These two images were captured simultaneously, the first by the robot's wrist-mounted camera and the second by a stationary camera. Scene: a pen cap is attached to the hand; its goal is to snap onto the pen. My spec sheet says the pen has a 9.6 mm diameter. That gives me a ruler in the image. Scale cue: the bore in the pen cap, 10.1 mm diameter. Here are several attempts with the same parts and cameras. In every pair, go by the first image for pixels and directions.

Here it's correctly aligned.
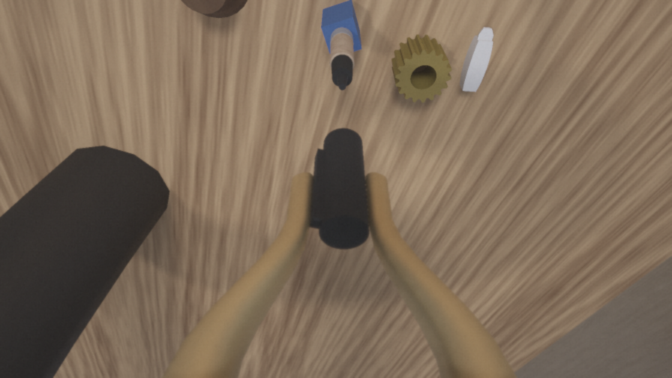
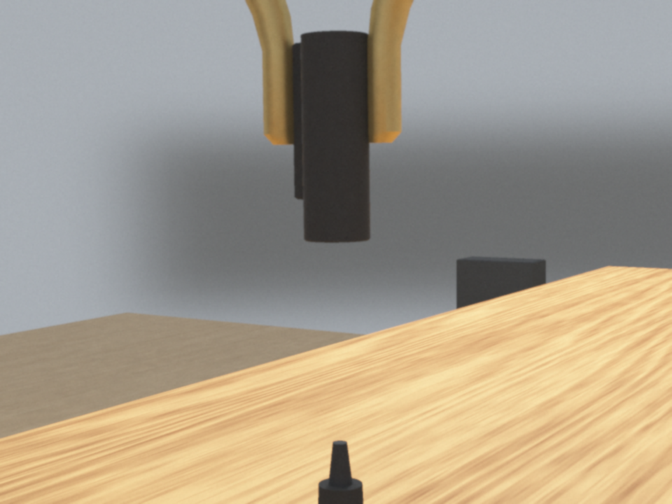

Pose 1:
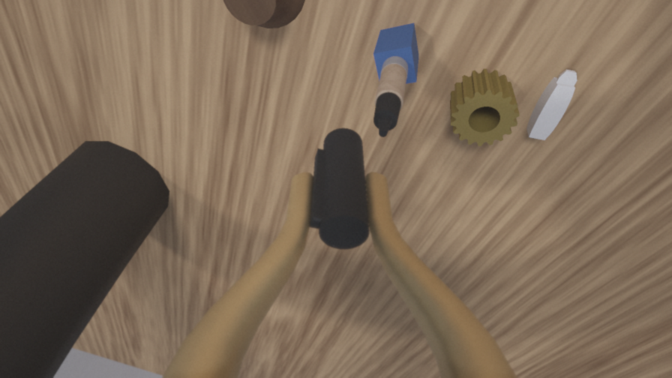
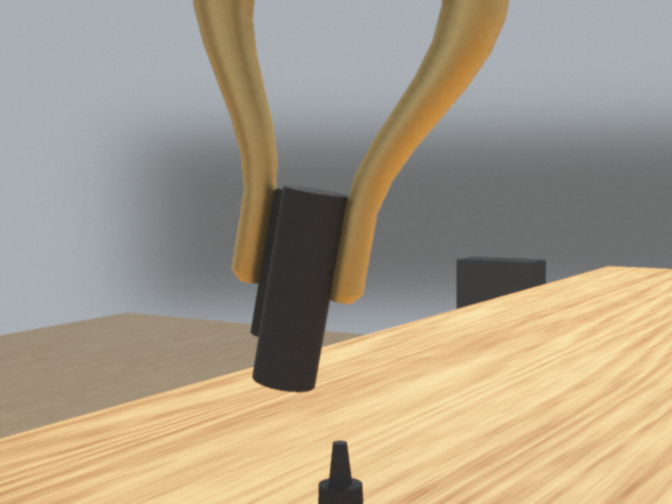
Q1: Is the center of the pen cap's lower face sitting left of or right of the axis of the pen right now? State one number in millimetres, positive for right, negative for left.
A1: -12
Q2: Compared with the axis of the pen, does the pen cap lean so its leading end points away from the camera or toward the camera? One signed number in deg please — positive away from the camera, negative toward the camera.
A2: 2
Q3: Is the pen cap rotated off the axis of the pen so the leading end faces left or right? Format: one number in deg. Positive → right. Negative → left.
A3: -10
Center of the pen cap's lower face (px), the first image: (343,144)

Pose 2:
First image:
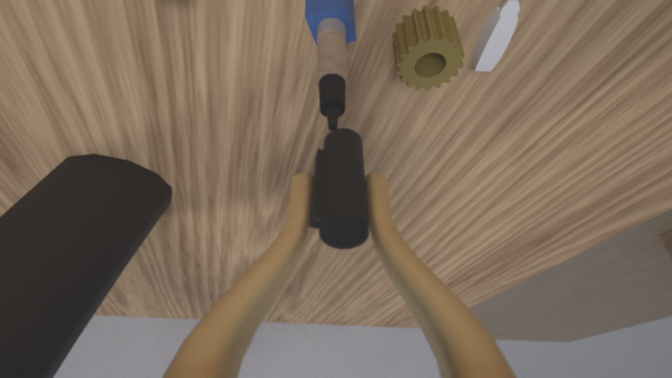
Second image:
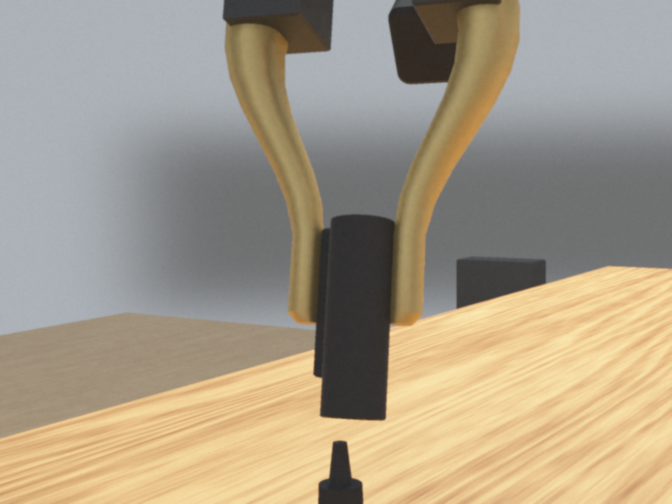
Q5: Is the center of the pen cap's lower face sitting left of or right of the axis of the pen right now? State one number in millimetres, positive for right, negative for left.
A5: 3
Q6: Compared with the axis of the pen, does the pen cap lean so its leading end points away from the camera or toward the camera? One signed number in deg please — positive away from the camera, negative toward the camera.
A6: 16
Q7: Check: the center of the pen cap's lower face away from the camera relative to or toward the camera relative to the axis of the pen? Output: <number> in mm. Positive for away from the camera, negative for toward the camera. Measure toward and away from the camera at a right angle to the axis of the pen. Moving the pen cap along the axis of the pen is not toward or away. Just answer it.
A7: 2
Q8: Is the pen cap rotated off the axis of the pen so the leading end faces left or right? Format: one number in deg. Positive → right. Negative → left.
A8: 1
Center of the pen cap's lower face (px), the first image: (343,144)

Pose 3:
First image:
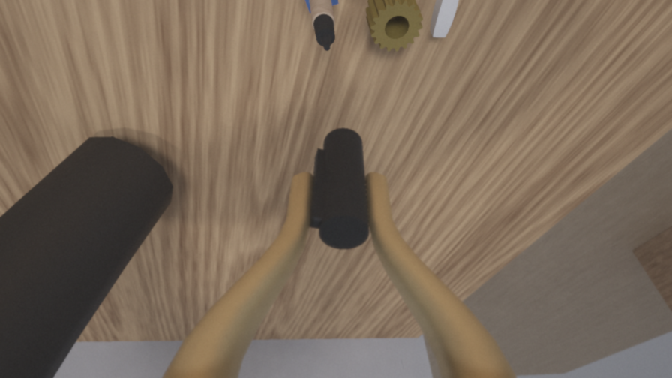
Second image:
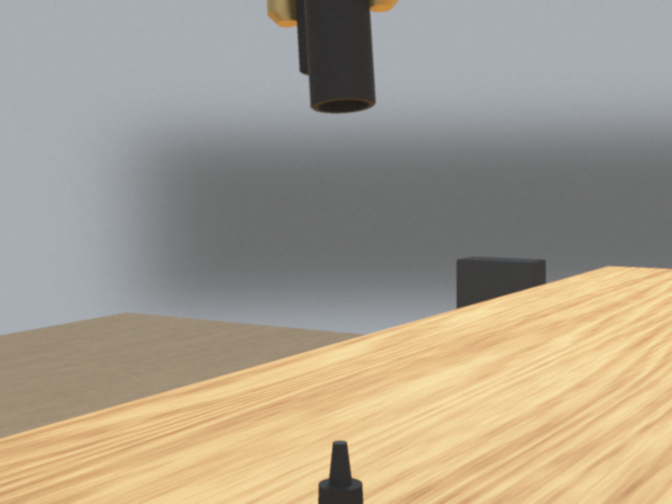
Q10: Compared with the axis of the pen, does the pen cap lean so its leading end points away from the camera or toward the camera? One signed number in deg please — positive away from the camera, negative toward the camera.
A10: 10
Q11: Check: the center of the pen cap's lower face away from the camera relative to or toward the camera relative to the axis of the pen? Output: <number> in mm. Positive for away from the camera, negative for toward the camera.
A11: -5
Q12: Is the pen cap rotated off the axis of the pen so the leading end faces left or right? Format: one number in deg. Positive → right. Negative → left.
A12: 5
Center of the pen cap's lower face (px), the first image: (343,144)

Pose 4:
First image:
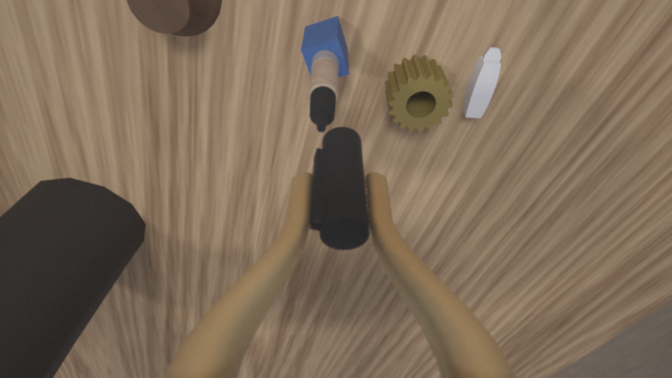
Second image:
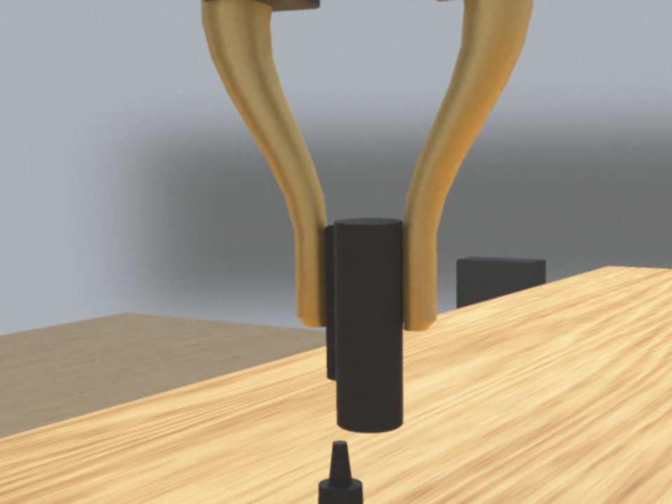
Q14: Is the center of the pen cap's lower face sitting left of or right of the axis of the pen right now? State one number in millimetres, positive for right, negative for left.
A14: 7
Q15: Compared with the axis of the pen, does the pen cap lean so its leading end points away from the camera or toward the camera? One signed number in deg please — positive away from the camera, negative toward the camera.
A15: -2
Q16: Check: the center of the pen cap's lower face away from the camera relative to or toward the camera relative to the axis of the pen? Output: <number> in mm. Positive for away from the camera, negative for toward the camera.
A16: 2
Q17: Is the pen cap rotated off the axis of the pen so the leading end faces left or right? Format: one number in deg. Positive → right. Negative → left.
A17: -1
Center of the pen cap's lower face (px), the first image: (341,142)

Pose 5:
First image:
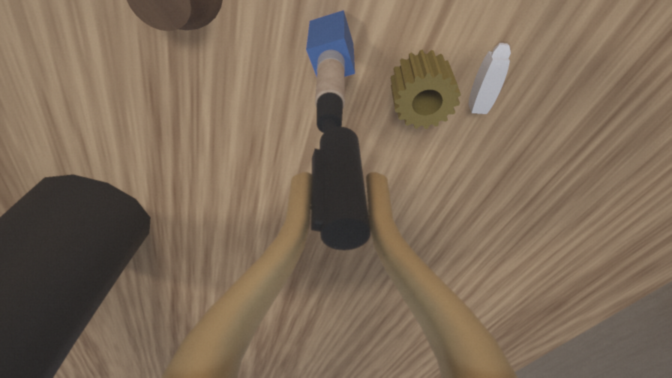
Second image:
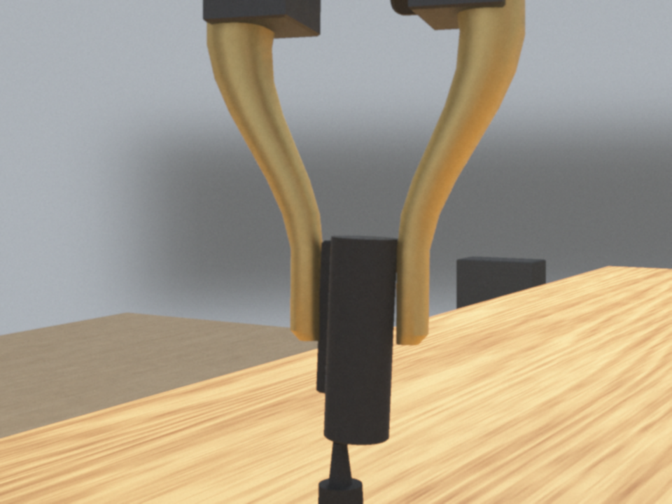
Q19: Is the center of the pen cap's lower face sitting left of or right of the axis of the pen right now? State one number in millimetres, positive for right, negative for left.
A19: 3
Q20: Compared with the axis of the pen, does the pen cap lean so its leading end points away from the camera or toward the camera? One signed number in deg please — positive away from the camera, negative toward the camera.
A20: 2
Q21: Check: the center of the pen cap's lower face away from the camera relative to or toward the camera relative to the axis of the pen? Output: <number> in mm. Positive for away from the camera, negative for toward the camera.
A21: 0
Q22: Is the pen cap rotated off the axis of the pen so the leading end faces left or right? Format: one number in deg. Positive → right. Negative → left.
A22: -2
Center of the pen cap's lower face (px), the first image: (339,142)
